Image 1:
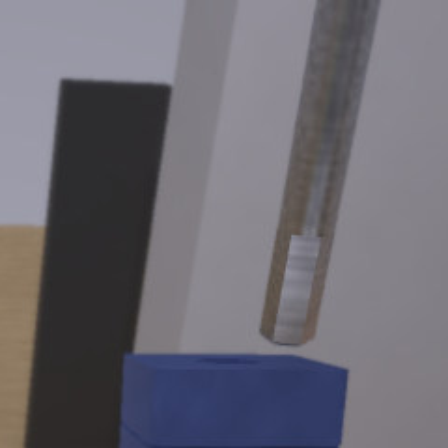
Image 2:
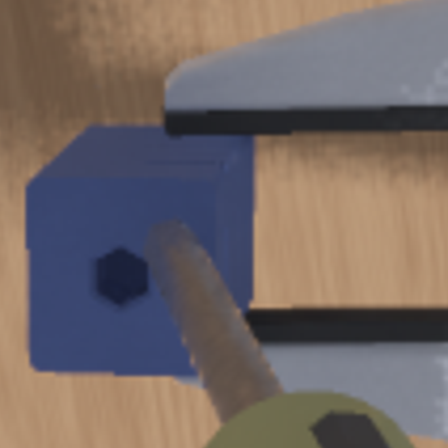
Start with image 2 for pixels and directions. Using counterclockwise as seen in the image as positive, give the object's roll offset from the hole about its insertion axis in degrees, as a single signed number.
-15.8

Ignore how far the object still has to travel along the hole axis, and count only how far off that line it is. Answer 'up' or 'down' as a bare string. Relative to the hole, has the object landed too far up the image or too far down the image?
up

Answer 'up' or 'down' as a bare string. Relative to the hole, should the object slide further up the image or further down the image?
down

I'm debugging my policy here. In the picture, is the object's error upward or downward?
Upward

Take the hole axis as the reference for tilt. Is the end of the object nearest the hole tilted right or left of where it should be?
left

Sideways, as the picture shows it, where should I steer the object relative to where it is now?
Further left
